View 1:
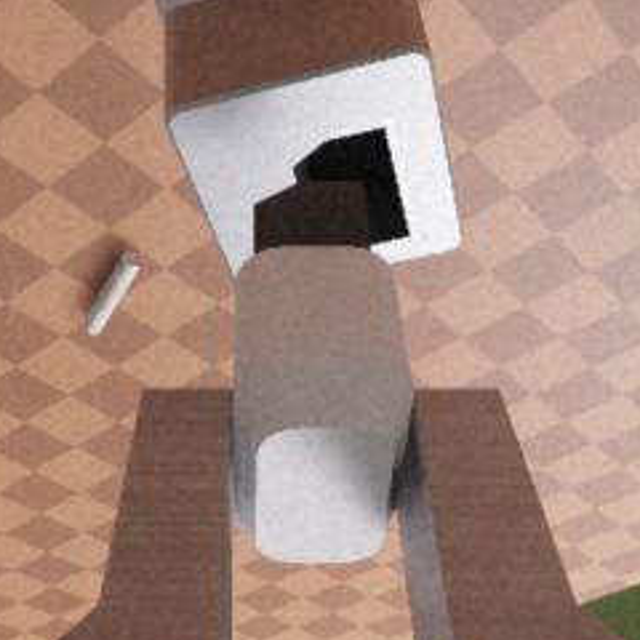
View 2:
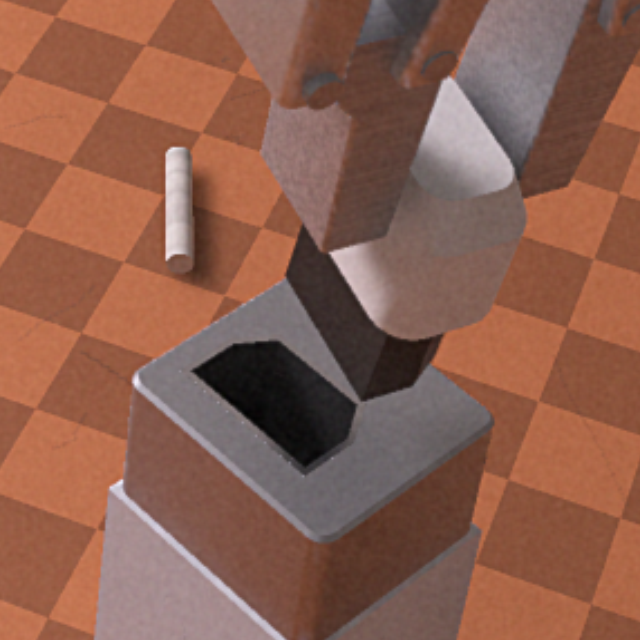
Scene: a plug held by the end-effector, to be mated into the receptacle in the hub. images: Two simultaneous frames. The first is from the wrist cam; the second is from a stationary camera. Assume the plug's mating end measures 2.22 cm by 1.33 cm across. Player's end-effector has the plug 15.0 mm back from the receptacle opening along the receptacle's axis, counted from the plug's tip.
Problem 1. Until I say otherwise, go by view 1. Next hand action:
Swing the plug's back end 8 degrees to the far side, pivoting on its tip. Twist it 16 degrees counterclockwise, as seen from its back end. Move the plug 7.3 mm right and 6.1 mm to the far side. Then guide it straight in.
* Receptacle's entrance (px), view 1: (351, 195)
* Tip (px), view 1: (304, 250)
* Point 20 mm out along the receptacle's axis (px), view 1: (368, 302)
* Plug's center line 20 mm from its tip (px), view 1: (312, 360)
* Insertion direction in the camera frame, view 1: [-0.04, -0.76, 0.65]
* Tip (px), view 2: (364, 326)
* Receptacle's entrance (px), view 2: (282, 395)
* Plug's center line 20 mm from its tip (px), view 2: (399, 233)
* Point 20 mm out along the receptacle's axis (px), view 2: (297, 293)
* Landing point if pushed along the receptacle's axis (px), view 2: (350, 402)
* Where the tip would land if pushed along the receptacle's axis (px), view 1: (295, 171)

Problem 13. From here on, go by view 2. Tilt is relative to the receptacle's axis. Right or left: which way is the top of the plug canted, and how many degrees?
Right, 7 degrees
